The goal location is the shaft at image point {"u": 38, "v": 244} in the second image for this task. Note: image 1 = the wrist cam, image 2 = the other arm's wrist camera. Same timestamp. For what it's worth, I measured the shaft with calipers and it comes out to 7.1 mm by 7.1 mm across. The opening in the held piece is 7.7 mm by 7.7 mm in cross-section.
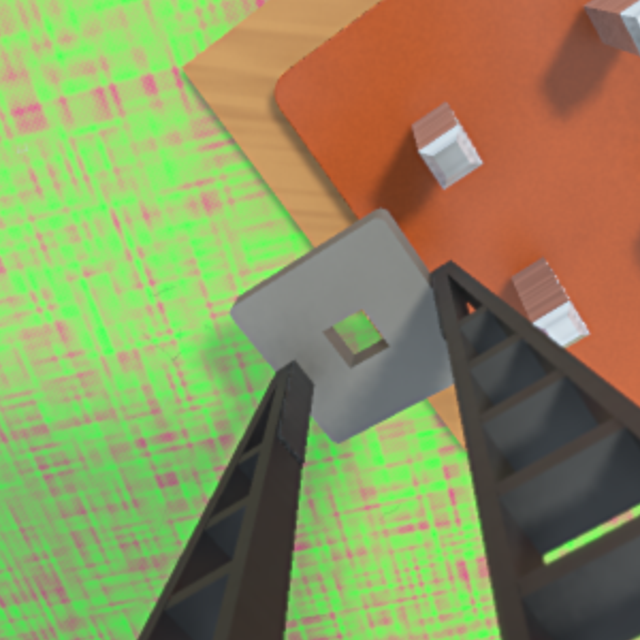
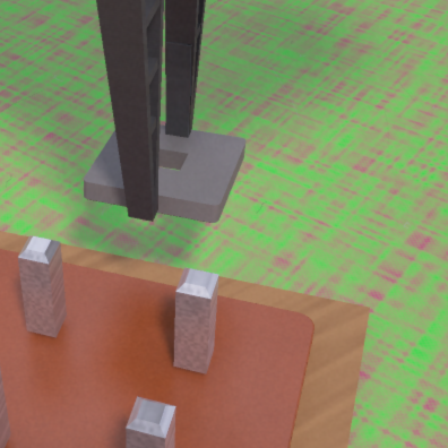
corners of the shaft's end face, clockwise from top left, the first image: (545, 329), (567, 315), (579, 335), (557, 348)
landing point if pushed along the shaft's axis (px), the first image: (360, 320)
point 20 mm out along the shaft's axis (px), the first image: (590, 386)
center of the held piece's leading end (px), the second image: (165, 176)
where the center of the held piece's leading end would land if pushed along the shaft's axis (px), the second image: (165, 184)

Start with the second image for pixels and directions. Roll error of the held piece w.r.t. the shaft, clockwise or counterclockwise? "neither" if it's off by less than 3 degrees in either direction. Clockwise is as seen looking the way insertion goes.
neither

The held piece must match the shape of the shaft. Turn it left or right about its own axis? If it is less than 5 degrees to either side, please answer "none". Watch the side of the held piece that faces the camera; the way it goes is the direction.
none

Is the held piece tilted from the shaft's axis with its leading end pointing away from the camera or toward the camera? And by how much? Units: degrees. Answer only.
8 degrees toward

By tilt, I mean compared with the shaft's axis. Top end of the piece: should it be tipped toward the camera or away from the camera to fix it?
toward
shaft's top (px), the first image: (562, 332)
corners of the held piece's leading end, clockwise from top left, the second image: (121, 135), (245, 155), (217, 225), (81, 199)

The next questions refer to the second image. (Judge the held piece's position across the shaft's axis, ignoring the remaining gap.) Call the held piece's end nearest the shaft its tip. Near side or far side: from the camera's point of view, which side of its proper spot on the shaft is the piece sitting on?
Far side

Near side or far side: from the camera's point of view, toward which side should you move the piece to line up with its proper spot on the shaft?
Near side
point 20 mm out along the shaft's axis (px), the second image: (31, 171)

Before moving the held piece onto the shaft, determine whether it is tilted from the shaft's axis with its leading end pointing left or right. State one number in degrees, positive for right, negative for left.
-3
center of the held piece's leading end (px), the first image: (359, 325)

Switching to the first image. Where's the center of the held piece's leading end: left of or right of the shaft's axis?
left

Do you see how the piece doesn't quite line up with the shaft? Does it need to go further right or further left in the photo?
It needs to go further right.
